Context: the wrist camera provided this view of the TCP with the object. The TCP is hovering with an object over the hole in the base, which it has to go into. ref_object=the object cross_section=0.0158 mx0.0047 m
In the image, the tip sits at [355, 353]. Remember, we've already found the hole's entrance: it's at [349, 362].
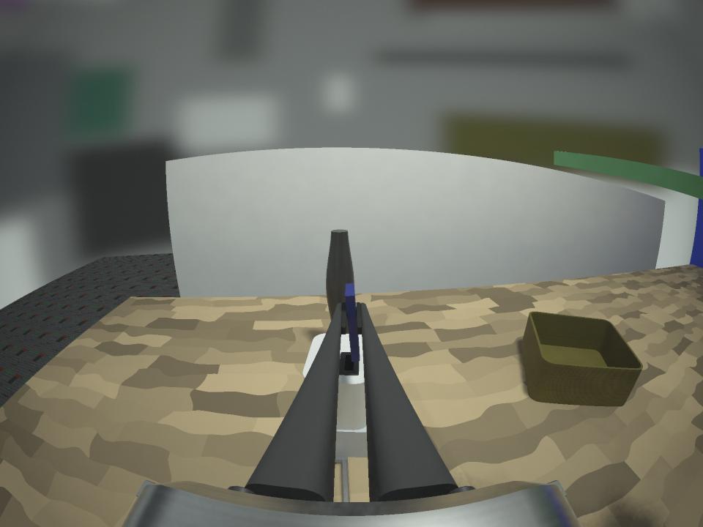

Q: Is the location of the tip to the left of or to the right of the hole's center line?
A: Right
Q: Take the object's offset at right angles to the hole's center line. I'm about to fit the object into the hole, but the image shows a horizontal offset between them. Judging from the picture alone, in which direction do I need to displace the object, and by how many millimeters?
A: Left, 3.8 mm.
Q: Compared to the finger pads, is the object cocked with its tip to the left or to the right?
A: Right
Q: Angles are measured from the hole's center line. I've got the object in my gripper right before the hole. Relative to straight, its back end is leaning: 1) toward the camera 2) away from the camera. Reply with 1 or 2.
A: 1
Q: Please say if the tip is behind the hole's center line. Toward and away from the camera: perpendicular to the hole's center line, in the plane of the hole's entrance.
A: No
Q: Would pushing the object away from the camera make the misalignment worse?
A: No
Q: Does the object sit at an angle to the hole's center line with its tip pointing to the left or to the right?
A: Right
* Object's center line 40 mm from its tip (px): [349, 291]
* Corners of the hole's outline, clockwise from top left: [345, 354], [354, 355], [353, 370], [344, 370]
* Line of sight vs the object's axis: 54°
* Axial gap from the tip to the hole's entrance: 10.3 mm
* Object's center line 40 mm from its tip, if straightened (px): [356, 290]
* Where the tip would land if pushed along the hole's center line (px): [355, 367]
